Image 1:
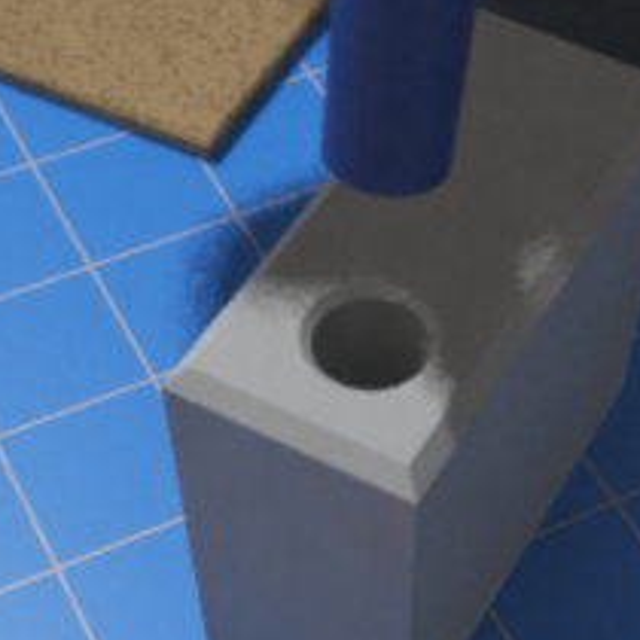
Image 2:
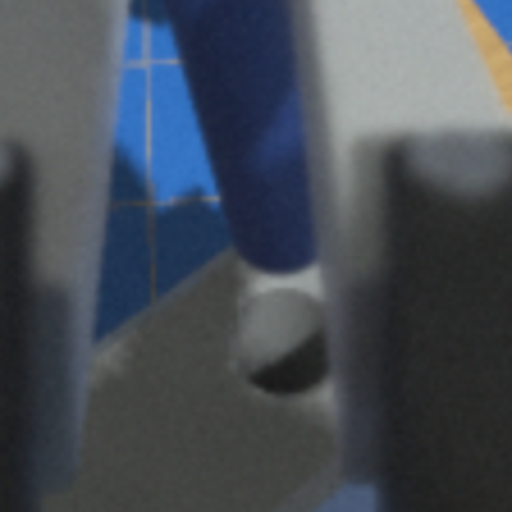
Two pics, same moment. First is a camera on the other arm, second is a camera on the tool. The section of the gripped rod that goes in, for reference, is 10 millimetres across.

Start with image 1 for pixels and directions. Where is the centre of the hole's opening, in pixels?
[371, 336]

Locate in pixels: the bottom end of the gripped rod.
[386, 155]

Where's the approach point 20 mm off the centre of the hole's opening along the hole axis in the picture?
[372, 155]

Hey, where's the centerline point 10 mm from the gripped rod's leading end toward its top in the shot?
[400, 32]

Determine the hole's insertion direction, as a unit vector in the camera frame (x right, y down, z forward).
[-0.04, 0.49, 0.87]

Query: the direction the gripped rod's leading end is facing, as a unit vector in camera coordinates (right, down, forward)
[-0.12, 0.58, 0.80]

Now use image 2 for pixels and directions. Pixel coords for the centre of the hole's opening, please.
[284, 335]

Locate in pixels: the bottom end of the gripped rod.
[283, 221]

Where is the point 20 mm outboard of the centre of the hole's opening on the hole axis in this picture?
[291, 233]

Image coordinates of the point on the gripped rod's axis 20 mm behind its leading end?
[259, 117]

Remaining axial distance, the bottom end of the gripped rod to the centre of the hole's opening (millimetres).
20.5 mm

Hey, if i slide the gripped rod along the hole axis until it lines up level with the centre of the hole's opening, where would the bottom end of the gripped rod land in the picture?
[277, 326]

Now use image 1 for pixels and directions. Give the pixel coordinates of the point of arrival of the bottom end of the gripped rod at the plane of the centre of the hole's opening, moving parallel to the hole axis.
[382, 341]

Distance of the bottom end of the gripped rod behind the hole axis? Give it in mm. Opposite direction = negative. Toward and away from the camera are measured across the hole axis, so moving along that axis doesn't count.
-0.5

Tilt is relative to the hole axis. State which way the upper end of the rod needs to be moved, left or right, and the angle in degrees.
Left, 5 degrees

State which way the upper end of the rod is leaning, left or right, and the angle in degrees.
Right, 5 degrees

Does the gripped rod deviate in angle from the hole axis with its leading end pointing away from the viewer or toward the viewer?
toward

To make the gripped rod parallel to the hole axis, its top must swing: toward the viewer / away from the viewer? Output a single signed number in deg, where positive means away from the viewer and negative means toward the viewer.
-7
